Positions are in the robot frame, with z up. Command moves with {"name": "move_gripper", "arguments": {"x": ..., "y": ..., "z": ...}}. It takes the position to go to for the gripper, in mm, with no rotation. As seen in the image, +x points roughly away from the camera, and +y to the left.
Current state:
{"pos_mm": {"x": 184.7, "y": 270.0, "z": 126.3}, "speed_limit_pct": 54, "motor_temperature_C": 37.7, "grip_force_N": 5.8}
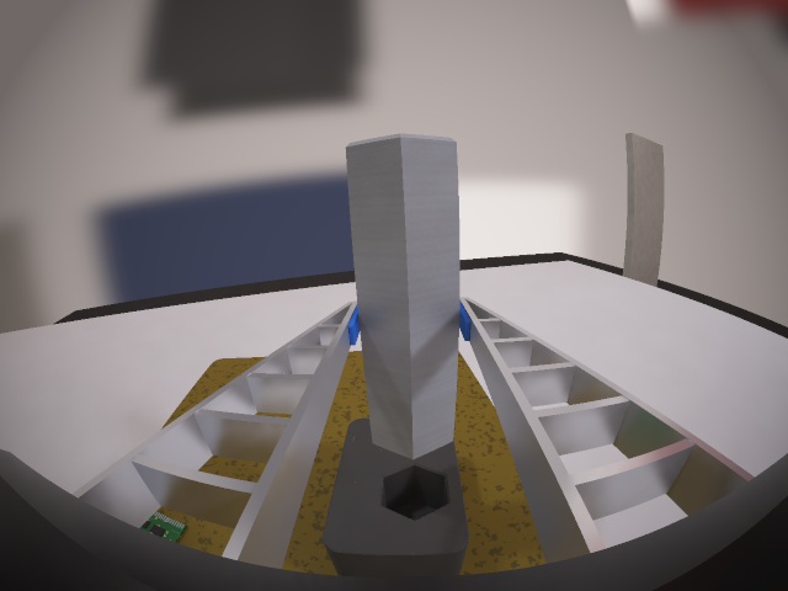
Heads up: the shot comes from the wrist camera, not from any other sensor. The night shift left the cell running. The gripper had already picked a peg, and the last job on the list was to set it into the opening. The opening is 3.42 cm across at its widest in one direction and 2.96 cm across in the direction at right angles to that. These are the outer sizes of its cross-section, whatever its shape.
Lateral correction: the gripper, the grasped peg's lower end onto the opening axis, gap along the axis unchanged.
{"name": "move_gripper", "arguments": {"x": 186.5, "y": 269.6, "z": 126.3}}
